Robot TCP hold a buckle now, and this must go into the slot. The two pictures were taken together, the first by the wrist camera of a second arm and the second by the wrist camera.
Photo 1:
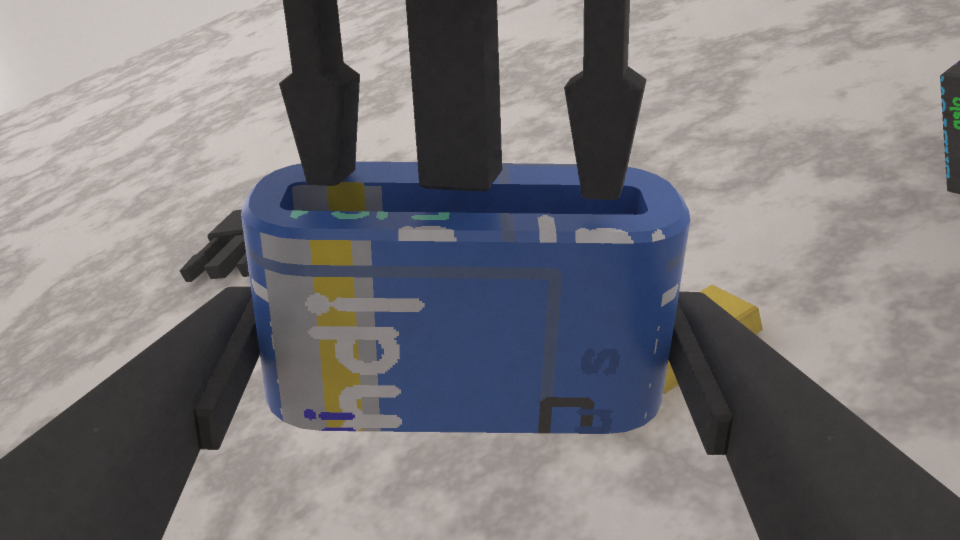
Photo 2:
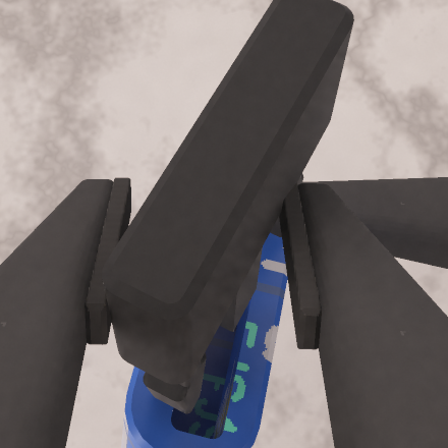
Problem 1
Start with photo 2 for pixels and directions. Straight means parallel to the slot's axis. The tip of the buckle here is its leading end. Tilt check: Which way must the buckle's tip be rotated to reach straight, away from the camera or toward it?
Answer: The tip must be rotated 4° toward the camera.
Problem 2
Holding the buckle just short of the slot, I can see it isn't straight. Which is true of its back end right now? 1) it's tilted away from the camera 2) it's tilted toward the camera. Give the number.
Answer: 2
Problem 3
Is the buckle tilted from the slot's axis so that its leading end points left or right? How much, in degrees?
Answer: 5 deg right
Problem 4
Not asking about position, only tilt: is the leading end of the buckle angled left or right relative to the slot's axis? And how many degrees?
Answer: 5 deg right
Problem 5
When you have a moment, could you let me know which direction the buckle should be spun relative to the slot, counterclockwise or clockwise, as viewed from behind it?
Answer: Counterclockwise
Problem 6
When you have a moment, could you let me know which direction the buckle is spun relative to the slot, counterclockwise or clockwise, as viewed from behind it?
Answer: Clockwise
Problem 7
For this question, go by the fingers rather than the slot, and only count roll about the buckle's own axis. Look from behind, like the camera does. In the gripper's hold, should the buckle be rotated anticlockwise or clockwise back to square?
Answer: It should be rotated anticlockwise by 27 degrees.
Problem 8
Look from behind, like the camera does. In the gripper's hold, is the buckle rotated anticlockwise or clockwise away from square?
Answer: It's rotated clockwise by 27 degrees.
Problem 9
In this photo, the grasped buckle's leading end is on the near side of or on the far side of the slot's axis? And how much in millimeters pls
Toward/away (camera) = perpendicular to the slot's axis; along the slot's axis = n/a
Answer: 0.3 mm to the near side
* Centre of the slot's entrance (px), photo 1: (464, 197)
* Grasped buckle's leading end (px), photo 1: (461, 182)
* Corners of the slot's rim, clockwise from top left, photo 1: (289, 181), (638, 185), (650, 214), (277, 210)
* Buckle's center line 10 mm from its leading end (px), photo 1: (456, 80)
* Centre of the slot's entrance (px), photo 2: (224, 305)
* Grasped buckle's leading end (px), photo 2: (226, 302)
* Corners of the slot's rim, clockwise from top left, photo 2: (226, 191), (271, 202), (221, 441), (168, 427)
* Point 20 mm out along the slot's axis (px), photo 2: (245, 233)
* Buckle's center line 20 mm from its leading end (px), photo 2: (231, 234)
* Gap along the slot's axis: 1.7 mm
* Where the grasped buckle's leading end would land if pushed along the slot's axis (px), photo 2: (224, 307)
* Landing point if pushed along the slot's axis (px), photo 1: (461, 197)
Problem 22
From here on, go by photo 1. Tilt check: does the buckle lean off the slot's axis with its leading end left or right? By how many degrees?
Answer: 3 deg right
